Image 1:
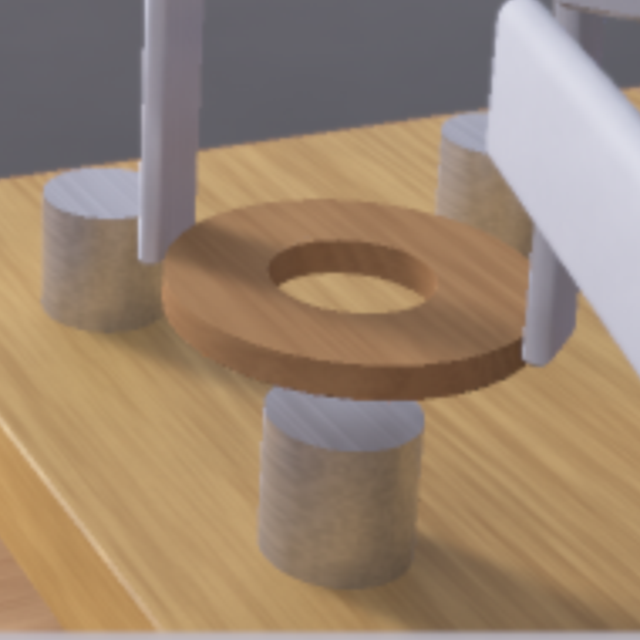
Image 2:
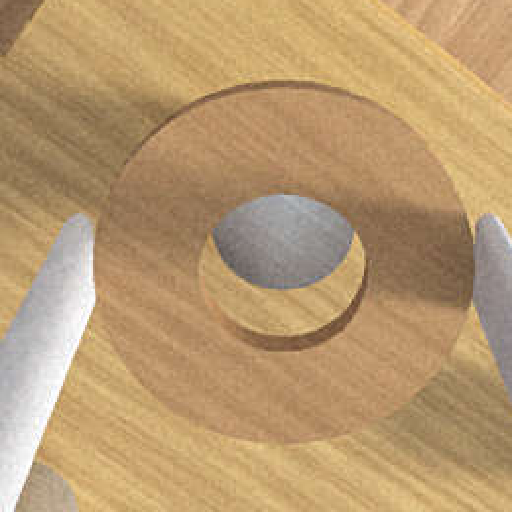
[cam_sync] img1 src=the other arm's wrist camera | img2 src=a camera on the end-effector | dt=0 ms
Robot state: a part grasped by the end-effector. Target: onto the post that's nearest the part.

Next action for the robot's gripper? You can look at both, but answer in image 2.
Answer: It's lined up and straight, so slide it straight on.
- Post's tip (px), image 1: (343, 410)
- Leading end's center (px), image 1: (350, 309)
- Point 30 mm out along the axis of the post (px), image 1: (356, 209)
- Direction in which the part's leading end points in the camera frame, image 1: [0.01, 0.95, 0.30]
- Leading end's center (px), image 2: (283, 261)
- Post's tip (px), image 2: (283, 222)
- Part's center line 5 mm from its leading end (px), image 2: (283, 274)
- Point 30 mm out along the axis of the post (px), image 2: (282, 302)
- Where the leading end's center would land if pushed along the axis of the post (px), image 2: (283, 224)
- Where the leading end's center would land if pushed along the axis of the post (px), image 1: (343, 410)
